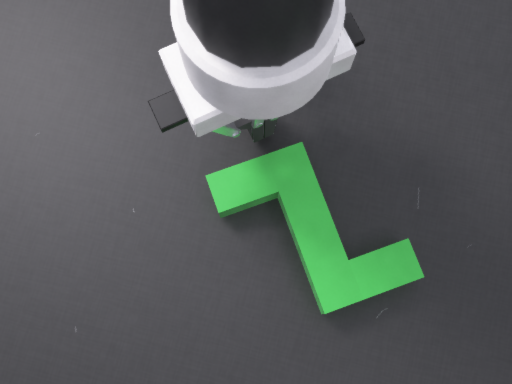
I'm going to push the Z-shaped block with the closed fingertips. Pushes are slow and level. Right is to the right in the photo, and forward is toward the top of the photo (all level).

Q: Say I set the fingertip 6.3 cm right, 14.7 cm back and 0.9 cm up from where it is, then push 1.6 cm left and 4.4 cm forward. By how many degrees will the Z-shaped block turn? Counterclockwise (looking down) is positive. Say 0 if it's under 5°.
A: 0
